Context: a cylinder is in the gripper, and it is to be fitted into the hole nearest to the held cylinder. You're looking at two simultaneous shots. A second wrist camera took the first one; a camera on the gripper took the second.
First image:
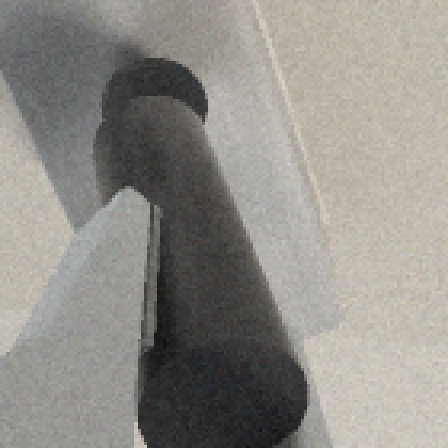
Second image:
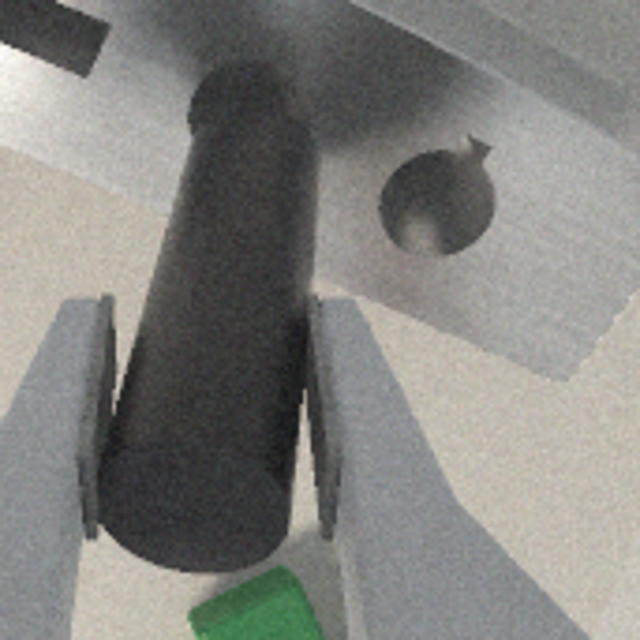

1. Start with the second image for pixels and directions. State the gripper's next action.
Swing the cylinder's rear end 8 degrees to the right and 5 degrees nearer to the camera, pivoting on its leading end. Then push it straight in.
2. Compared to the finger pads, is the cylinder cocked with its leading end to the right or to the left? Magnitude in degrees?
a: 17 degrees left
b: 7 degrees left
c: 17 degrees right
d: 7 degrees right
d
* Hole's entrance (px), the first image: [154, 107]
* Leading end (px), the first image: [150, 148]
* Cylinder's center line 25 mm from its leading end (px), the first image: [176, 239]
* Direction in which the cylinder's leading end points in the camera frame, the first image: [-0.16, -0.56, 0.81]
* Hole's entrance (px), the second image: [250, 118]
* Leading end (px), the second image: [254, 165]
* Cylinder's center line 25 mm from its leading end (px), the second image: [232, 288]
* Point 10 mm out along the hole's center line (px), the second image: [253, 148]
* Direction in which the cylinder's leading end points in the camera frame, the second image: [0.13, -0.63, 0.77]
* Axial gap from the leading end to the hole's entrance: 15.3 mm
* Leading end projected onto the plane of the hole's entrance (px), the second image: [250, 118]
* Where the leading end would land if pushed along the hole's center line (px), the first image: [154, 107]
